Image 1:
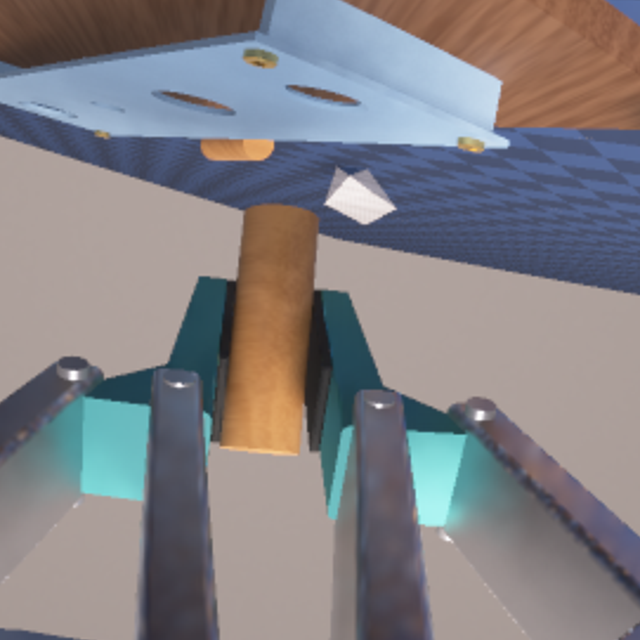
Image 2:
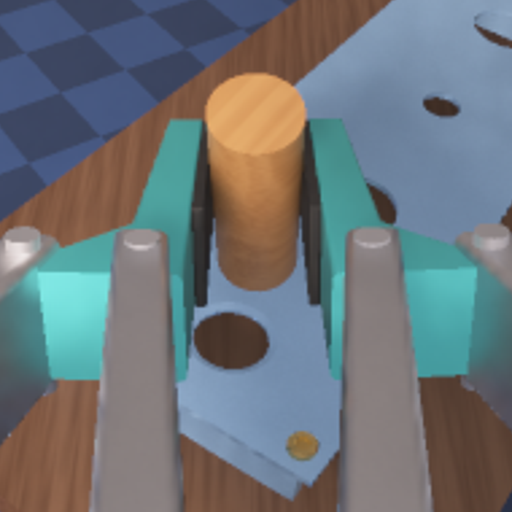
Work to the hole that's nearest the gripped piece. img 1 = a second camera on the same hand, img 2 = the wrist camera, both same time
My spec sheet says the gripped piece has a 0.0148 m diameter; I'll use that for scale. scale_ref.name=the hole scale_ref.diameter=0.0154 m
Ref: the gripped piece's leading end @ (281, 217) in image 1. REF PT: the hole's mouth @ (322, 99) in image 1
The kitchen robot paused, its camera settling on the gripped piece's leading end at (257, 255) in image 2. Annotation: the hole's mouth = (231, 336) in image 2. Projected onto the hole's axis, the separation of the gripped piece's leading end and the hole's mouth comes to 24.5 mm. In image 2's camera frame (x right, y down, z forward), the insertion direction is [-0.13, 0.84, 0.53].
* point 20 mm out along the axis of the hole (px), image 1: (299, 197)
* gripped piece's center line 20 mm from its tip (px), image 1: (271, 317)
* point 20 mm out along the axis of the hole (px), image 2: (240, 271)
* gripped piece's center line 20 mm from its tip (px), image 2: (256, 200)
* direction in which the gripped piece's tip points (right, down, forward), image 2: [-0.03, 0.67, 0.74]
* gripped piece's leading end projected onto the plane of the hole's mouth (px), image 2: (244, 337)
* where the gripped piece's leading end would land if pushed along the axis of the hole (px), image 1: (309, 96)
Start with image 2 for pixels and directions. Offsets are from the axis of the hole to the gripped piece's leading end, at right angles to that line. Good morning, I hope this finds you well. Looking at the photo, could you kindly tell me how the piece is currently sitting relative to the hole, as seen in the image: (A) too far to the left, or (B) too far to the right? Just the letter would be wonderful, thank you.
B
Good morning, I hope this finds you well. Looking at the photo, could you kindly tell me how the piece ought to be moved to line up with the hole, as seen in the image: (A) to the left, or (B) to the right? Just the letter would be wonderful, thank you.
A
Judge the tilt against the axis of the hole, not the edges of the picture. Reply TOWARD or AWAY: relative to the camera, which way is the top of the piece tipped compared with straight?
TOWARD
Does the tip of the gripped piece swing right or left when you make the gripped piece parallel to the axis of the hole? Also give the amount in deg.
4 degrees left
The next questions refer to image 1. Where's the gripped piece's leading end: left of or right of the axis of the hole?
left
